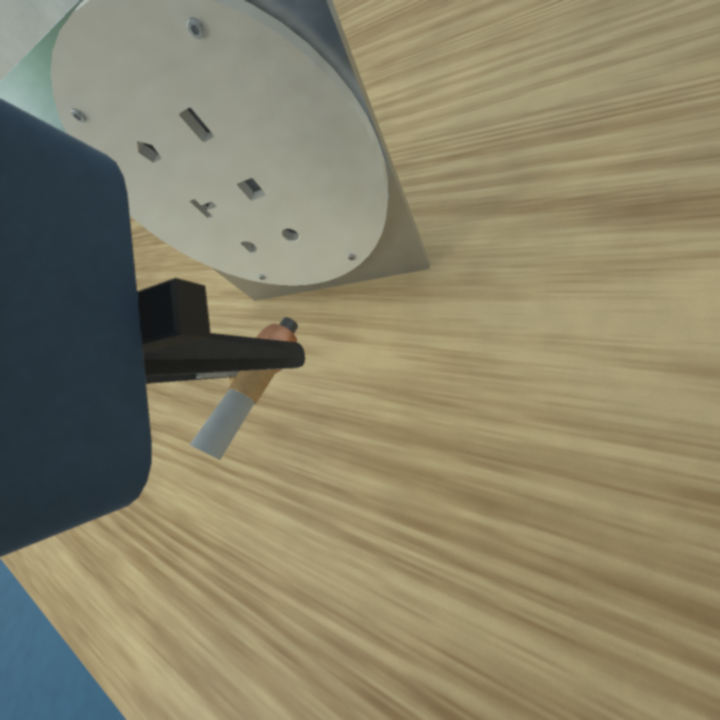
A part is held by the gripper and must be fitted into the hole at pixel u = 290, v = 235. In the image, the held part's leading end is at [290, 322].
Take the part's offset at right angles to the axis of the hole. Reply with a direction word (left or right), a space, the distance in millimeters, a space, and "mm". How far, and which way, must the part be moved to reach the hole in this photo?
left 9.7 mm
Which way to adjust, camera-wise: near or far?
Far.
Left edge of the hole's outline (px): [282, 232]
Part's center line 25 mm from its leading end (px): [262, 366]
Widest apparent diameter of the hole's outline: 18 px
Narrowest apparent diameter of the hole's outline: 11 px
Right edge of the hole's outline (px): [298, 237]
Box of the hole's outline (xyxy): [282, 229, 298, 241]
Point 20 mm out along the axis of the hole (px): [283, 264]
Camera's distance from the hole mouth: 19.3 cm
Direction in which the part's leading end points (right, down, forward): [0.41, -0.81, 0.42]
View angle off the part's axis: 65°
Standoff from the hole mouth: 56.7 mm
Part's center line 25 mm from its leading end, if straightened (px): [280, 372]
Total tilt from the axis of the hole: 19°
